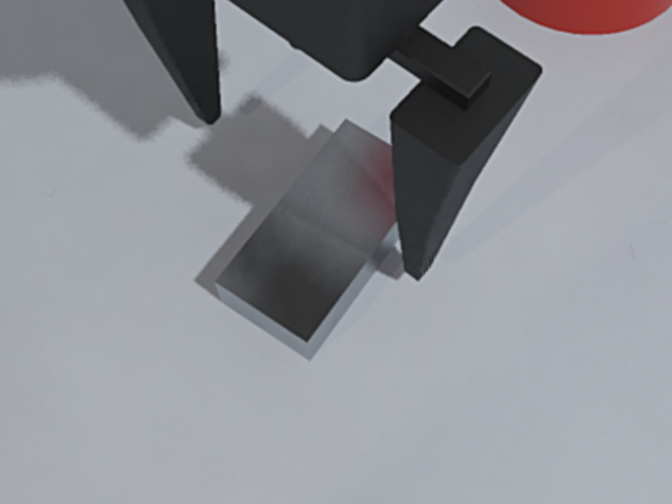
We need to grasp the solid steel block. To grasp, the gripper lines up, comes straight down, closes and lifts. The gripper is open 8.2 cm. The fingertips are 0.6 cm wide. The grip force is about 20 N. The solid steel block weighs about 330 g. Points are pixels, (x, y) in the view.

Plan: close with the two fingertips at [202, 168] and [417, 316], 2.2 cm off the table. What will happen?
The fingers miss it, and close on air.
